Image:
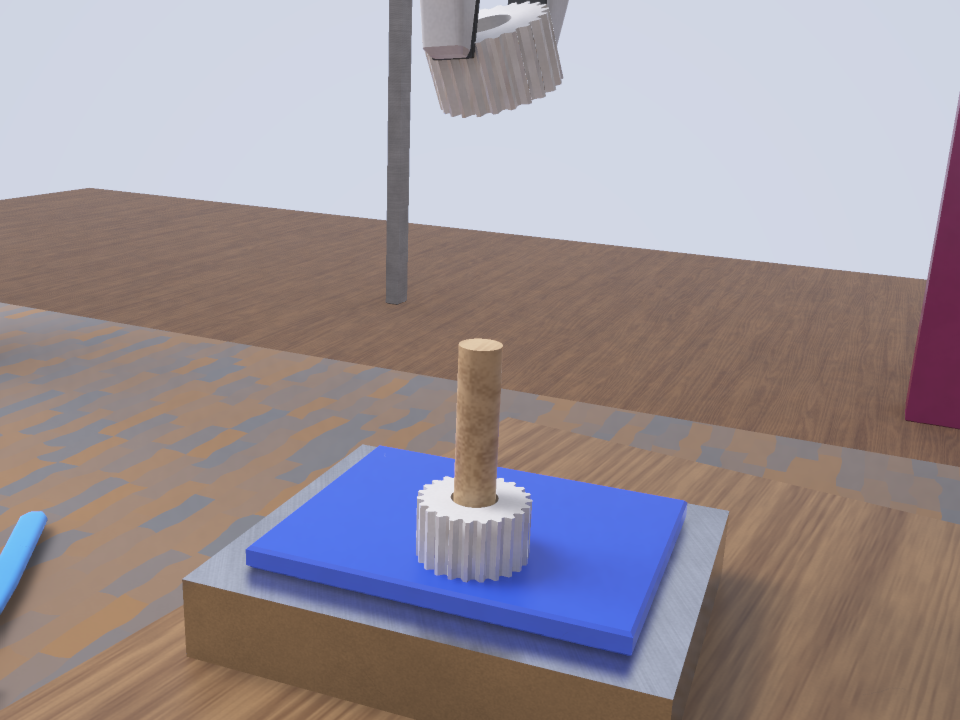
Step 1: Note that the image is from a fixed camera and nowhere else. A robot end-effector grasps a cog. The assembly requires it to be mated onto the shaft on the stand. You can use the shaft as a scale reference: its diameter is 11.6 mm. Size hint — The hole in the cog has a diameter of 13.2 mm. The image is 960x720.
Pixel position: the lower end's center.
(501, 92)
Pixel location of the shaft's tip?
(480, 344)
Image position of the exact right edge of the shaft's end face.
(502, 345)
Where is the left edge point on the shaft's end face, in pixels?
(458, 343)
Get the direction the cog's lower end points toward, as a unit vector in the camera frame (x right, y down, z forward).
[0.24, 0.82, 0.52]
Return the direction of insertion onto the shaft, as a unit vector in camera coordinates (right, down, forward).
[-0.04, 0.96, 0.29]
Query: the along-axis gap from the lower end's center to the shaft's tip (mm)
63 mm
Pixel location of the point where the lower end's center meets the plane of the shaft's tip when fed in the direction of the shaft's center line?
(490, 336)
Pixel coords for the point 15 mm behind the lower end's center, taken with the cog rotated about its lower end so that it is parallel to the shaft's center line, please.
(504, 29)
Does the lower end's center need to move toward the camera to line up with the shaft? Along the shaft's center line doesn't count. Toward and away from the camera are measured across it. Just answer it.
Yes
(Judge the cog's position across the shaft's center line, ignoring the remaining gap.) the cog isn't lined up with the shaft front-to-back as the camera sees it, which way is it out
back, away from the camera
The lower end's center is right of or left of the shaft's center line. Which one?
Right
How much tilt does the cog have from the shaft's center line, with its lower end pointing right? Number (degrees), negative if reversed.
16
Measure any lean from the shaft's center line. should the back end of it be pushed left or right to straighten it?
right
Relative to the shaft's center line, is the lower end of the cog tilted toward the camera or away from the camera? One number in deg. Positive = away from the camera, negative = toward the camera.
16
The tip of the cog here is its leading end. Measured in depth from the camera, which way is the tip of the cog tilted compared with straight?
Away from the camera
